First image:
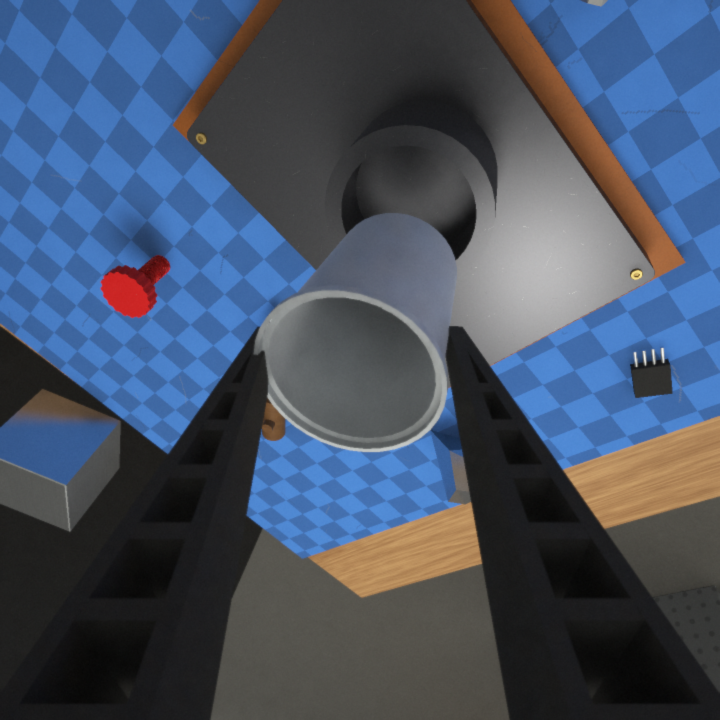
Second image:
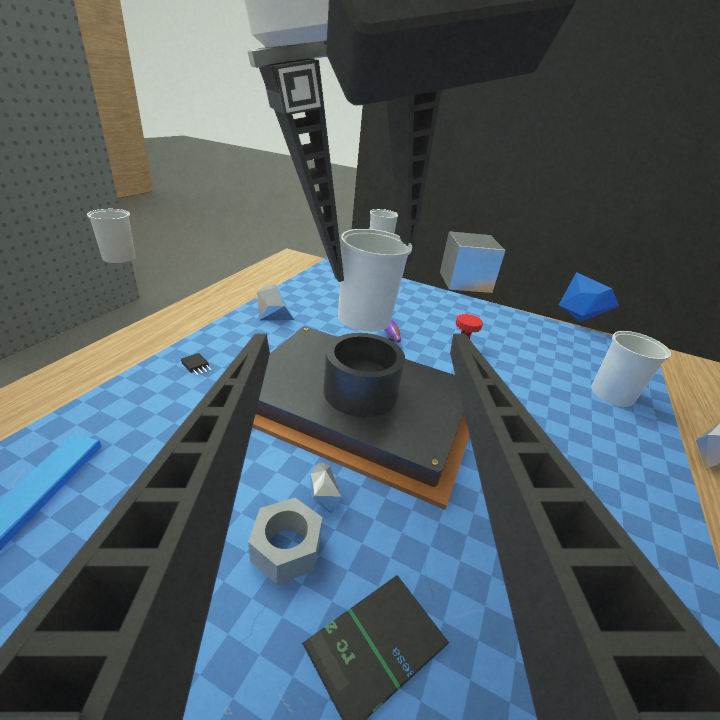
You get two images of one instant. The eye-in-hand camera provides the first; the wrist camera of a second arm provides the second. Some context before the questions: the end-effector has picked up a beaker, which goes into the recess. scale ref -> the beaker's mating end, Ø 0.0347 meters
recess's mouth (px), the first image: (406,216)
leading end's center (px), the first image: (395,272)
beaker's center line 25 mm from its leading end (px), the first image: (375,316)
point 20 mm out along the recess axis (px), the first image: (395,244)
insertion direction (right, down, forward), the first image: [0.23, -0.60, 0.77]
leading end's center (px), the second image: (364,317)
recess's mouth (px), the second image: (365,353)
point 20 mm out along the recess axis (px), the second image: (369,327)
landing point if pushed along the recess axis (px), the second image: (360,347)
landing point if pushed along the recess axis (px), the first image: (408,238)
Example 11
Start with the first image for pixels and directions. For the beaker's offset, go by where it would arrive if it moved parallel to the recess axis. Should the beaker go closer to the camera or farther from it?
Closer
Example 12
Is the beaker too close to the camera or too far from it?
Too far
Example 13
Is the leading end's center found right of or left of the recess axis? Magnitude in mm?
2.9 mm right
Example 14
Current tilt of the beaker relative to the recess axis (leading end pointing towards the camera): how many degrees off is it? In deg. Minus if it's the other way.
-1
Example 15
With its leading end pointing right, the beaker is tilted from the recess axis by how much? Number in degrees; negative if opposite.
+2
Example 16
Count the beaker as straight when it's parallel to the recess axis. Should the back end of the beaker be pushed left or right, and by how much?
Right, 2°
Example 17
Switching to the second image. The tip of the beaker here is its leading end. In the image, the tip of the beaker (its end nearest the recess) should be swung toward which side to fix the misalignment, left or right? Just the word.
right
